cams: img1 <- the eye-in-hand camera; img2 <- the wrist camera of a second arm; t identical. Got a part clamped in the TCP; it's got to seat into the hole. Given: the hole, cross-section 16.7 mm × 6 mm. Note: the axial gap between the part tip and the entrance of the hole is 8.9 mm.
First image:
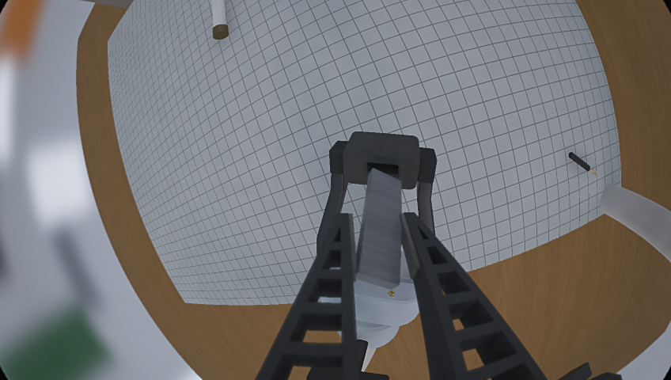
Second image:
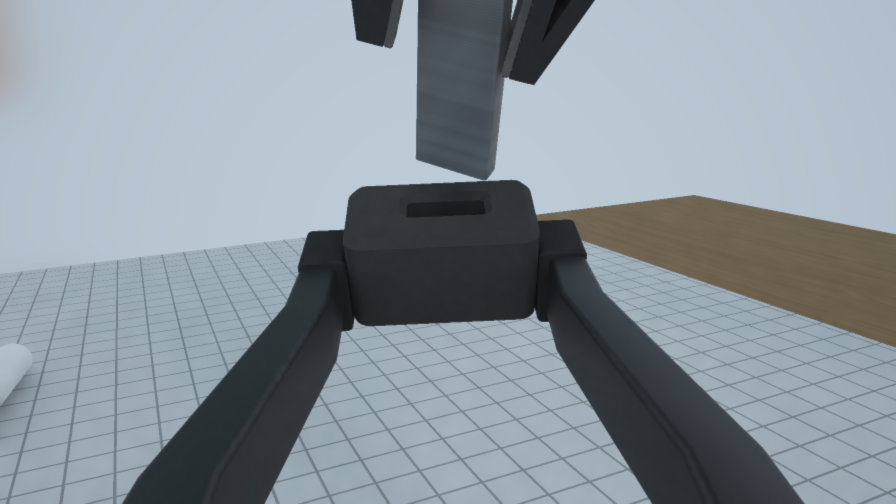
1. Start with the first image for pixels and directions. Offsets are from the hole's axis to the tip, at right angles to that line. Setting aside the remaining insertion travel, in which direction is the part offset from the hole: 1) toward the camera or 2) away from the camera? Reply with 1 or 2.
1
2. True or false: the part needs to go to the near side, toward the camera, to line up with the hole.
False
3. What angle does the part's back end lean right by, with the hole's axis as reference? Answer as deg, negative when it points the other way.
4
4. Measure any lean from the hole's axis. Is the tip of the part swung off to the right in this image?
No.
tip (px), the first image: [385, 178]
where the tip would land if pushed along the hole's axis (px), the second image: [456, 199]
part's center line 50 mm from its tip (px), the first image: [377, 272]
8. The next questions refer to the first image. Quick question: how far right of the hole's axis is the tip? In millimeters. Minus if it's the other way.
2.1
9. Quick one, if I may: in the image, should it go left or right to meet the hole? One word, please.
left
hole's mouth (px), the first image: [382, 170]
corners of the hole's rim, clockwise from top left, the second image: [406, 197], [483, 194], [485, 210], [406, 213]
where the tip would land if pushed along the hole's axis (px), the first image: [386, 168]
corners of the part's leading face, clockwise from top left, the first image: [372, 167], [402, 181], [396, 188], [367, 175]
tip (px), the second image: [455, 163]
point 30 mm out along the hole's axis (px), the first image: [373, 210]
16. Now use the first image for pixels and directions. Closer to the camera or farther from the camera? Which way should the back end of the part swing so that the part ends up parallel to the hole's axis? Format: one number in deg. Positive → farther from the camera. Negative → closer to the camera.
-3
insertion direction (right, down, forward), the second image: [0.03, 0.78, 0.62]
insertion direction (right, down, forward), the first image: [0.27, -0.62, 0.73]
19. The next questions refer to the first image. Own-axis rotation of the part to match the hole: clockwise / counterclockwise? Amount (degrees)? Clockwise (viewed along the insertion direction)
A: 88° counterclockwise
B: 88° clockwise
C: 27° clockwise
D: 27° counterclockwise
D
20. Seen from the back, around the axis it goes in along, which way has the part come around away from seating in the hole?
Clockwise
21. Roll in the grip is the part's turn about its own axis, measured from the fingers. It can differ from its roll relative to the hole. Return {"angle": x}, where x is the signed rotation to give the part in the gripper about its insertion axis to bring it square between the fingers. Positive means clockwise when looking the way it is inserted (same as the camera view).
{"angle": -21}
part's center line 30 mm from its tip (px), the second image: [463, 23]
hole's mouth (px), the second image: [445, 203]
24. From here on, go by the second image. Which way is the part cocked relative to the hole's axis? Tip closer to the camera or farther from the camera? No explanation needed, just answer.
farther
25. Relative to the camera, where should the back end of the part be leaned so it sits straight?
Away from the camera
